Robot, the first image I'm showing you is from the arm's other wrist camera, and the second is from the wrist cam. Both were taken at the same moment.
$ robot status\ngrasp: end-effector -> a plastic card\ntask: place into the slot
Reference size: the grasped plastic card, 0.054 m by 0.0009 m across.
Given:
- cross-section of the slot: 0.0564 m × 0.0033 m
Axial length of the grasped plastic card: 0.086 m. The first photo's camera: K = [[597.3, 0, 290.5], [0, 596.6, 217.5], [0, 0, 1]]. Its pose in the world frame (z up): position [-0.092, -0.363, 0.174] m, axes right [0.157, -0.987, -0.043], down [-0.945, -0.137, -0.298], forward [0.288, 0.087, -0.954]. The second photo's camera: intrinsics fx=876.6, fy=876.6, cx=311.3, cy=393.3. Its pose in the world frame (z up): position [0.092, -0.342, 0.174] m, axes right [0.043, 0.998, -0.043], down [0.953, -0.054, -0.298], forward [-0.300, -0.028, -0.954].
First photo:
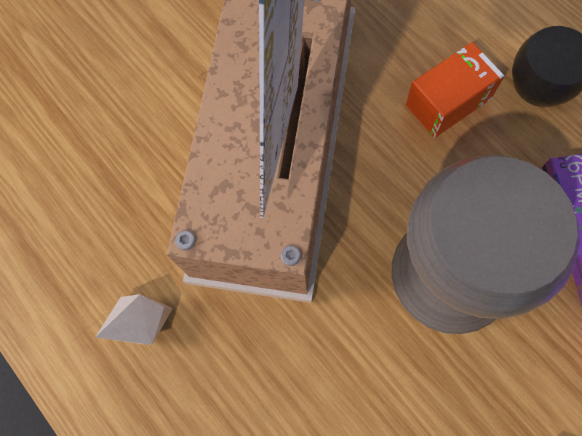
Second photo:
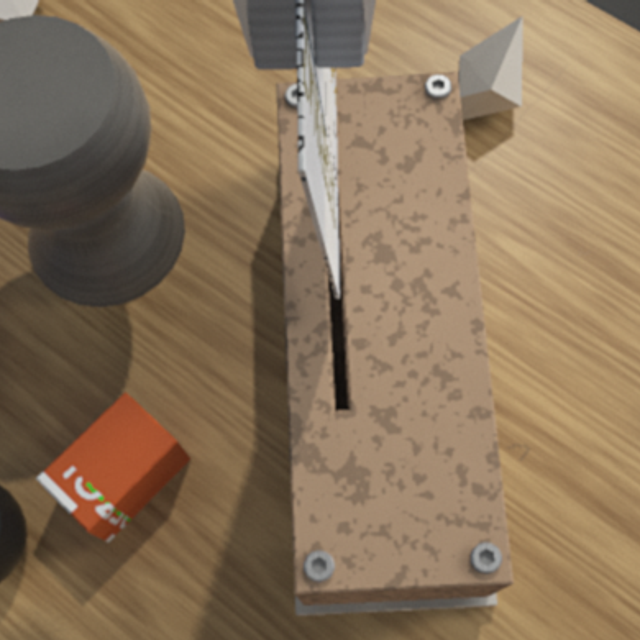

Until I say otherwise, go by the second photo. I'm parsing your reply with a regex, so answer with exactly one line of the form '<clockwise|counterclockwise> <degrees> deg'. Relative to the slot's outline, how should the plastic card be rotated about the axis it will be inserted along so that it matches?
counterclockwise 2.5 deg

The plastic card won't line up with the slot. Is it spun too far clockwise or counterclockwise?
It's spun 2.5° too far clockwise.

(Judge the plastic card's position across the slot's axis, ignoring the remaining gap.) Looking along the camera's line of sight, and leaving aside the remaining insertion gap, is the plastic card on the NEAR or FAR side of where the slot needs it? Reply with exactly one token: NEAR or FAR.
FAR

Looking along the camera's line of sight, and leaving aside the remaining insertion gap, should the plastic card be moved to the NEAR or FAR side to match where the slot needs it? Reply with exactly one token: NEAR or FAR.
NEAR

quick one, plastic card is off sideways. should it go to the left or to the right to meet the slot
to the left

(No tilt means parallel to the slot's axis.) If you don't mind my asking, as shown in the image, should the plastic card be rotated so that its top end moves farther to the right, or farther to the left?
Its top end should move 2.7° farther to the right.

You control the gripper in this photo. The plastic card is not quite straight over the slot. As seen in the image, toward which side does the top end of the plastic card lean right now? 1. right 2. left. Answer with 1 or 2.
2

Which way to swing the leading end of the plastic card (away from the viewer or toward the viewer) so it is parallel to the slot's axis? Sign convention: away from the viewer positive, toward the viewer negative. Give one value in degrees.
-12.3

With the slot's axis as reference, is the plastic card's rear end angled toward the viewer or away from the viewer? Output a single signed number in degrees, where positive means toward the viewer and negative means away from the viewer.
12.3
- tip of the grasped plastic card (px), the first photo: (280, 147)
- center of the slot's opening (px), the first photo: (296, 104)
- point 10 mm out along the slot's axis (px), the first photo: (295, 90)
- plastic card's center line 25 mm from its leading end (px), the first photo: (282, 97)
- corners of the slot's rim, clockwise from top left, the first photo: (303, 36), (312, 37), (288, 178), (279, 177)
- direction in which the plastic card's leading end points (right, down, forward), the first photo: [-0.04, 0.48, 0.87]
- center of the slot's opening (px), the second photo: (335, 295)
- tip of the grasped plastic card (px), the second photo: (335, 183)
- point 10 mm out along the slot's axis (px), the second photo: (334, 277)
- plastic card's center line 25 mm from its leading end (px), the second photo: (328, 143)
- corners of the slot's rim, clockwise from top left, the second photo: (323, 190), (336, 189), (349, 409), (334, 410)
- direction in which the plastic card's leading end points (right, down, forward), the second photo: [0.08, 0.09, 0.99]
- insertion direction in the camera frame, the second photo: [0.04, 0.30, 0.95]
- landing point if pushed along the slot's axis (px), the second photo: (336, 209)
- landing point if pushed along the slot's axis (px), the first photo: (282, 162)

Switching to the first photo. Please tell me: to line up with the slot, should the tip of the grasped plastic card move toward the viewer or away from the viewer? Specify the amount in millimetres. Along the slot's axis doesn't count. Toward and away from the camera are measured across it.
away, 21.6 mm

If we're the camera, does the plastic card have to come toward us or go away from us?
away from us

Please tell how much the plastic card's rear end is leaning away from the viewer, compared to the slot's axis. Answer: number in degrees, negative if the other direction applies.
11.1

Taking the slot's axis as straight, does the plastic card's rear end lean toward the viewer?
no

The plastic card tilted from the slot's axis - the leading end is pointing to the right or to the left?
left

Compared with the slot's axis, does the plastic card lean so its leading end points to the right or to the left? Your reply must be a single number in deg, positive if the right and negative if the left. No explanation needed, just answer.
-5.9
